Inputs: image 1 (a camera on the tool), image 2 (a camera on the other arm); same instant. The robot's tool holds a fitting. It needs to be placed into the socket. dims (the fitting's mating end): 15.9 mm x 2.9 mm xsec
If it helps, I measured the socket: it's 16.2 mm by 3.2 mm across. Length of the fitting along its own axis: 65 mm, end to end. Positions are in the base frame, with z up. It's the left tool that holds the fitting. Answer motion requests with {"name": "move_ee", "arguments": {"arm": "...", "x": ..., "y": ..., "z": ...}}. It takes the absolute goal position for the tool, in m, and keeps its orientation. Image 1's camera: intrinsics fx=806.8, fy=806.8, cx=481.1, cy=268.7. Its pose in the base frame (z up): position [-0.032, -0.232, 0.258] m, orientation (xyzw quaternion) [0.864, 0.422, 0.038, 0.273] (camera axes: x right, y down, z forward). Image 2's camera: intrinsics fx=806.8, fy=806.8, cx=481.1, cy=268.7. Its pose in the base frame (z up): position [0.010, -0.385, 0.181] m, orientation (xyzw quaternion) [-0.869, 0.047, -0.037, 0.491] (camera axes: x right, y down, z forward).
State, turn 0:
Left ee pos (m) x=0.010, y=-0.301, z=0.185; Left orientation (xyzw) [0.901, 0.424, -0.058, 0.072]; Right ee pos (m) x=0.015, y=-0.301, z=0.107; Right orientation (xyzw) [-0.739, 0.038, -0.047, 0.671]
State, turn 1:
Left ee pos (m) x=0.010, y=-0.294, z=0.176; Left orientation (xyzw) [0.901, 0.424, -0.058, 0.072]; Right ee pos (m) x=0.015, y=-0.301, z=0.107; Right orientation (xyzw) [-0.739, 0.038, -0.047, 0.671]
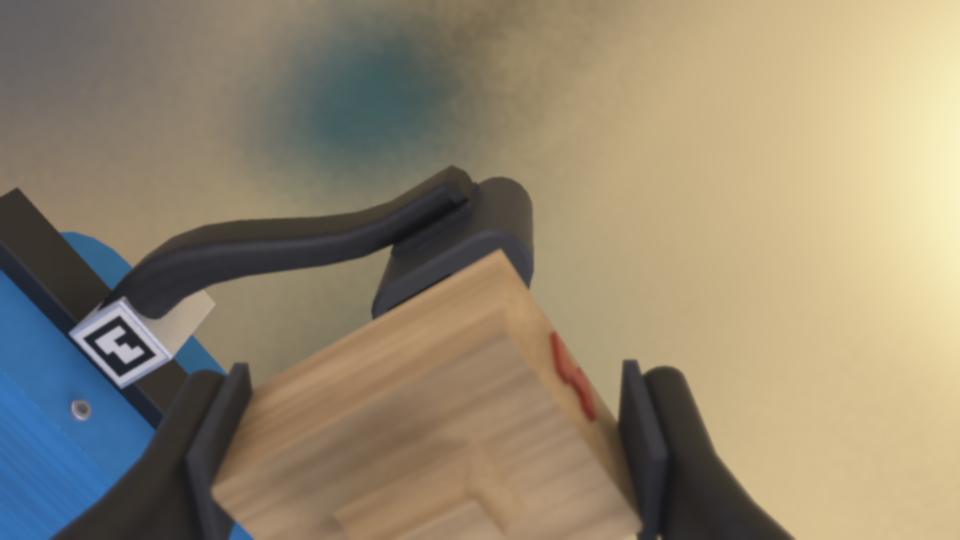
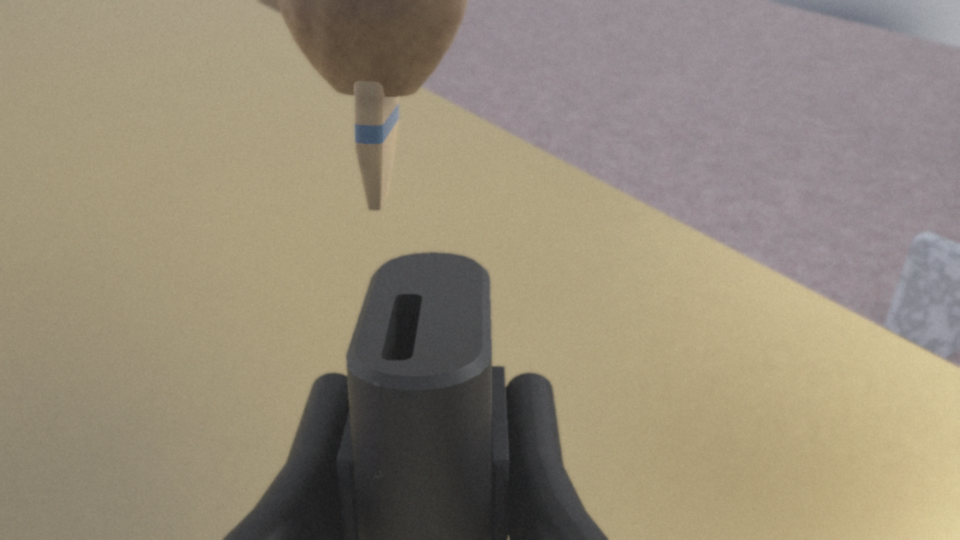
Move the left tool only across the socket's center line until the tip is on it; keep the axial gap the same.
{"name": "move_ee", "arguments": {"arm": "left", "x": 0.012, "y": -0.303, "z": 0.177}}
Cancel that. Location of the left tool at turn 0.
x=0.010, y=-0.301, z=0.185
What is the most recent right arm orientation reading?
[-0.739, 0.038, -0.047, 0.671]
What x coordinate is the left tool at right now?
0.010 m
